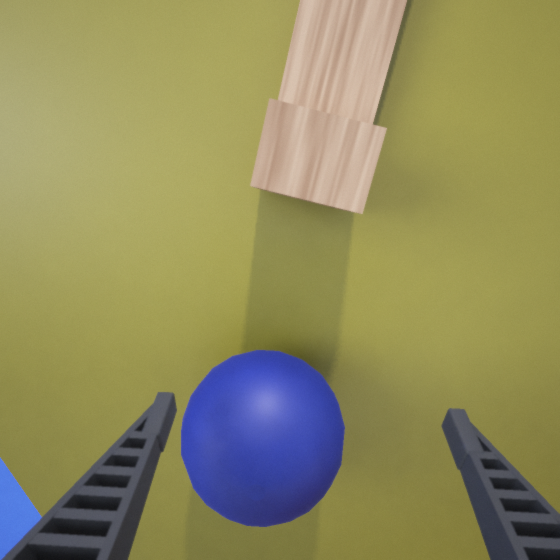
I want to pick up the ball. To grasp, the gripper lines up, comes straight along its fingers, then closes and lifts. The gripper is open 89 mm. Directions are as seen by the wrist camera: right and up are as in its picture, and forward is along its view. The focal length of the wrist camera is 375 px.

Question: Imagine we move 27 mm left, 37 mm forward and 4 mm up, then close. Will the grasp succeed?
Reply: No

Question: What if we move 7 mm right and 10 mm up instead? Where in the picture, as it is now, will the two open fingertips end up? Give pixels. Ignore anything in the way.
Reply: [197, 372] and [465, 387]

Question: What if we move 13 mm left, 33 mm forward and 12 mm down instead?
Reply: [165, 404] and [377, 416]

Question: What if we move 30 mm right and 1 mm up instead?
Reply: [267, 399] and [536, 415]

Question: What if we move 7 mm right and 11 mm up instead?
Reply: [195, 369] and [463, 384]
